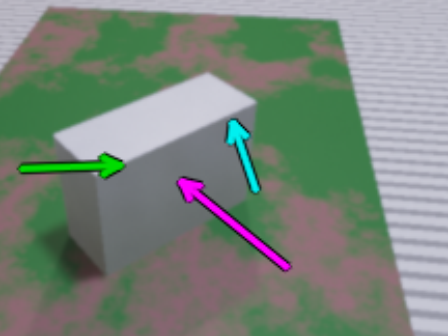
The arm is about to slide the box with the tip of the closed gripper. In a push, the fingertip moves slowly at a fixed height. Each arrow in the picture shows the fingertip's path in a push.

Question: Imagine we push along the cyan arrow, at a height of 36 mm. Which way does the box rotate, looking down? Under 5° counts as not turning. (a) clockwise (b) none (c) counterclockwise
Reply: c
